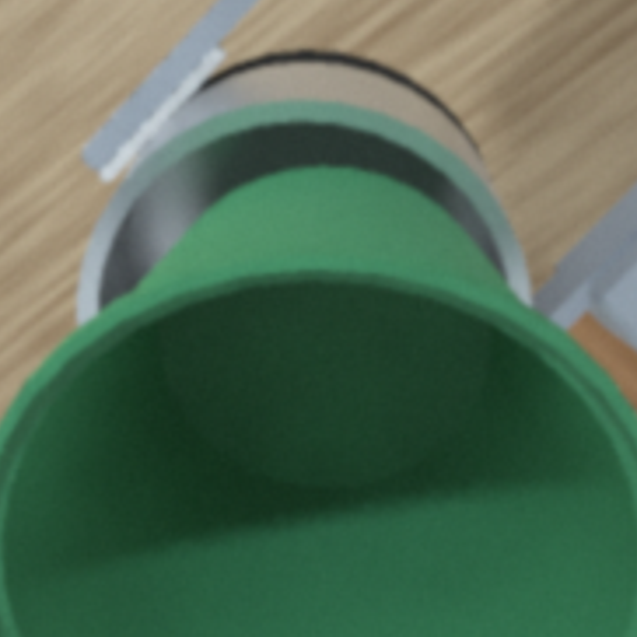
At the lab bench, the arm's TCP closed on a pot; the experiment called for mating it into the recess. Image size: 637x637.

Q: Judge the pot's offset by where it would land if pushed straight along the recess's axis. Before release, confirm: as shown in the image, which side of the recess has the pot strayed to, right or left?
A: Right

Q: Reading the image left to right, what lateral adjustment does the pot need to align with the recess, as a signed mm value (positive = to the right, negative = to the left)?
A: -2.5 mm

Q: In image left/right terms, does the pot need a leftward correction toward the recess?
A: Yes

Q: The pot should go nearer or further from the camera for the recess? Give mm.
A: Nearer, 1.0 mm.

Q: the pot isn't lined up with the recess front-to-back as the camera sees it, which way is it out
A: back, away from the camera

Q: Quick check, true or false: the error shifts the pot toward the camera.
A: False
